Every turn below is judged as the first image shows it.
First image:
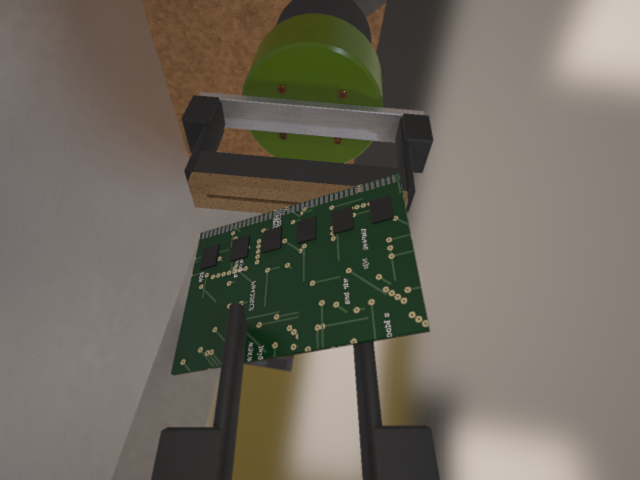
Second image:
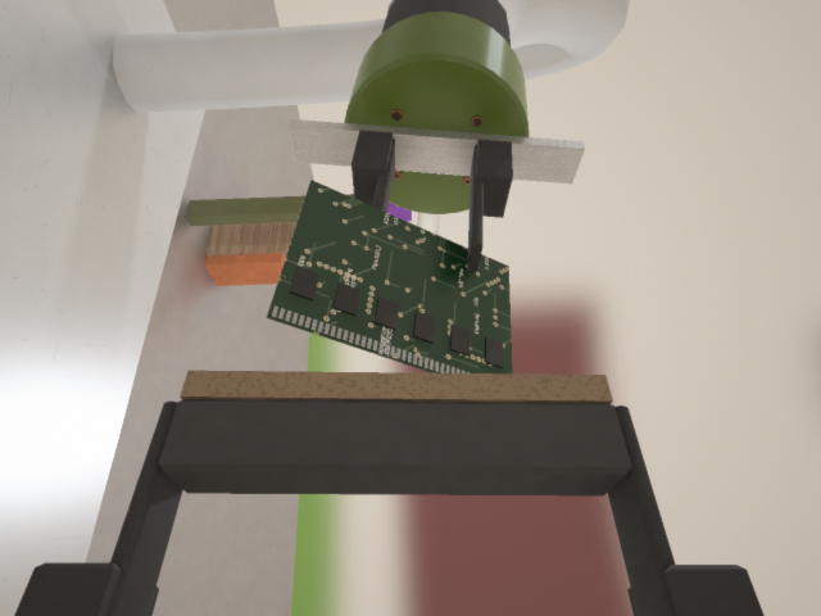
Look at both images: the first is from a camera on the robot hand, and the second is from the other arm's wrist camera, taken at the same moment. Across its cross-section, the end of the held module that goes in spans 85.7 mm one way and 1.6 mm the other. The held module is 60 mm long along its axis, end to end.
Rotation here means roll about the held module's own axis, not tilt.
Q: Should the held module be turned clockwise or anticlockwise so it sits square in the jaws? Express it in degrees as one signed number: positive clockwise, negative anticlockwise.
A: 25.6
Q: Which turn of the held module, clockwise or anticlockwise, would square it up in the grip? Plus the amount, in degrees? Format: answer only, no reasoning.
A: Clockwise, 25.6°
